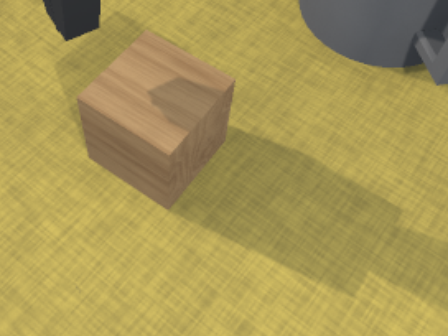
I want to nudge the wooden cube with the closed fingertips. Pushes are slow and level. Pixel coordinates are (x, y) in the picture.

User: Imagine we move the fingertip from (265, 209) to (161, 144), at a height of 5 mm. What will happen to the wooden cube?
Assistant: It slides along with almost no turn.
